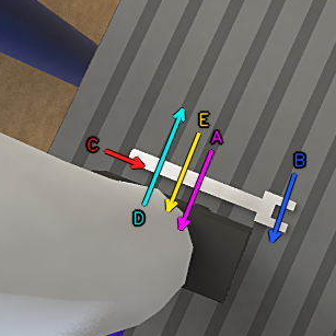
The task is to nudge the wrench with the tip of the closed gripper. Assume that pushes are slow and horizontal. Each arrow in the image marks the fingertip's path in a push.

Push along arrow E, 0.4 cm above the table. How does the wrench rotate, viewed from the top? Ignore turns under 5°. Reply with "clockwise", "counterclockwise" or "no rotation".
counterclockwise
